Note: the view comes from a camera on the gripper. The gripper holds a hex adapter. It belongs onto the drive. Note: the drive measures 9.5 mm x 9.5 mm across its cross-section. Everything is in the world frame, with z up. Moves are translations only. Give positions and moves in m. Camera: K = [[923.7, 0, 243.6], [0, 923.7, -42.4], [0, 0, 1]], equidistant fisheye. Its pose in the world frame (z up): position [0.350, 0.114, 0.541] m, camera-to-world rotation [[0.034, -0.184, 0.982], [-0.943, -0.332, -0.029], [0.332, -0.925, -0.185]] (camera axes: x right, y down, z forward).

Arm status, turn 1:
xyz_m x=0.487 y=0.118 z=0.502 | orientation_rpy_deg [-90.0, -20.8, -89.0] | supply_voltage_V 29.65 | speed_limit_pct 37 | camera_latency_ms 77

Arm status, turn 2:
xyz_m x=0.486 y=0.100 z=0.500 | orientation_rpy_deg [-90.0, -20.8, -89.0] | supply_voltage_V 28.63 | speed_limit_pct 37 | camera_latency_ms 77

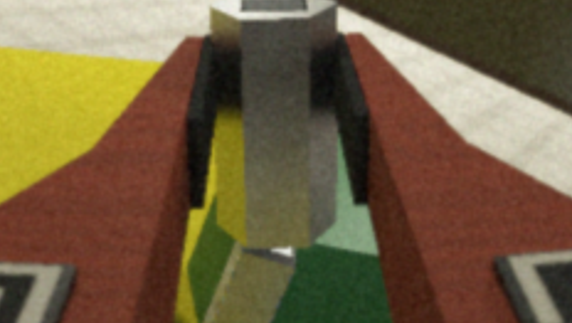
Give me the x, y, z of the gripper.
x=0.486 y=0.100 z=0.500

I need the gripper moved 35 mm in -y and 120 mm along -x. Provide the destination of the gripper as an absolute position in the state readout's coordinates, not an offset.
x=0.366 y=0.065 z=0.500
